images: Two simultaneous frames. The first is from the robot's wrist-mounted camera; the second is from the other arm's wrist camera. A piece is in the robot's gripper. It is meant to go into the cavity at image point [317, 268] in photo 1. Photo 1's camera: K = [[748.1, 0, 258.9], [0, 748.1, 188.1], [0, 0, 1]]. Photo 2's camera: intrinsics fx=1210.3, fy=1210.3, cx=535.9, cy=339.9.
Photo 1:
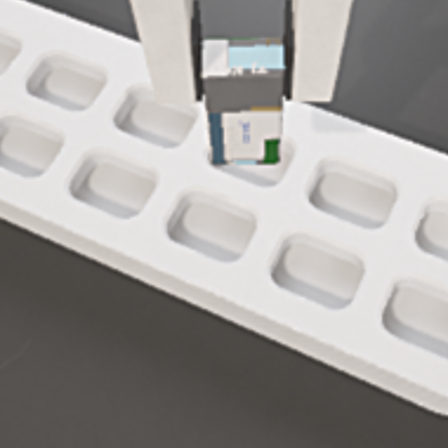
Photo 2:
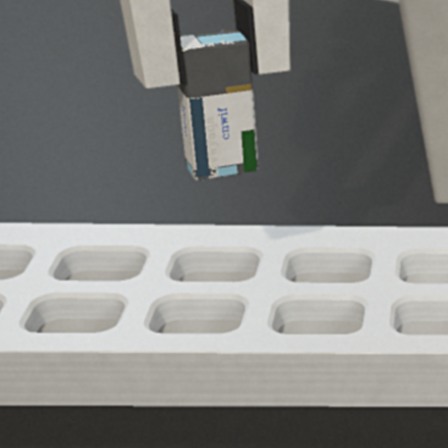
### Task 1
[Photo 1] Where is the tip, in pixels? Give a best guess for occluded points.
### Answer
(245, 148)
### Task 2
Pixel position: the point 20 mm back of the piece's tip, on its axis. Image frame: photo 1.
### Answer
(244, 95)
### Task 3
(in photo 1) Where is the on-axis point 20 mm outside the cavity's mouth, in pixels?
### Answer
(320, 236)
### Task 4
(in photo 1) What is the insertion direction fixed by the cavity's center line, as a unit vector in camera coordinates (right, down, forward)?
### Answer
[0.03, 0.48, 0.88]
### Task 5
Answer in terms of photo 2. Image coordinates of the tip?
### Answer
(222, 168)
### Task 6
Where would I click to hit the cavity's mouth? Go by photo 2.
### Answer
(318, 313)
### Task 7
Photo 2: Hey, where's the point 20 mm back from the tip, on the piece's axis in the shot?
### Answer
(215, 91)
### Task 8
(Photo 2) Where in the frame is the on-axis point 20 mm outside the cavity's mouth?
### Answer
(313, 247)
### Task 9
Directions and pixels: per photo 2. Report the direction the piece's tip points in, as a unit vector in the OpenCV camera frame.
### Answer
[-0.06, 0.83, 0.55]
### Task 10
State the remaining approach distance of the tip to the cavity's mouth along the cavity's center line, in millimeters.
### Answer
39.1 mm
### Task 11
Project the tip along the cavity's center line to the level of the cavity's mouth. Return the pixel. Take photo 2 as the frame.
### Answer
(239, 303)
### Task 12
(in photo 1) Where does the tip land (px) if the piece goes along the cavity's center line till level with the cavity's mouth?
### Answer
(252, 224)
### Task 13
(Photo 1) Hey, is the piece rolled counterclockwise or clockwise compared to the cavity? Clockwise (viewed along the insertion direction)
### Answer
Counterclockwise
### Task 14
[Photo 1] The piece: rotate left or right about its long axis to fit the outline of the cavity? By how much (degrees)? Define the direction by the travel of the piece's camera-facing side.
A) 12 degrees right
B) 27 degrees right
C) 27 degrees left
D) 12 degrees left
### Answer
C
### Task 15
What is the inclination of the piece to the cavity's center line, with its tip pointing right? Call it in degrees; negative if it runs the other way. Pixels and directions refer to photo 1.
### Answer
-2
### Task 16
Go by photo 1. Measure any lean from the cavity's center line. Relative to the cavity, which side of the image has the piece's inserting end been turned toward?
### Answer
Left
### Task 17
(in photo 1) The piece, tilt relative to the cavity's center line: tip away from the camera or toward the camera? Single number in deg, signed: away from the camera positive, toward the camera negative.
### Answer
0
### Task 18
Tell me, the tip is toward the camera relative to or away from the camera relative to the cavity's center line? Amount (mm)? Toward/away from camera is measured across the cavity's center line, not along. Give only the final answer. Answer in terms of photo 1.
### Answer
Away, 12.9 mm
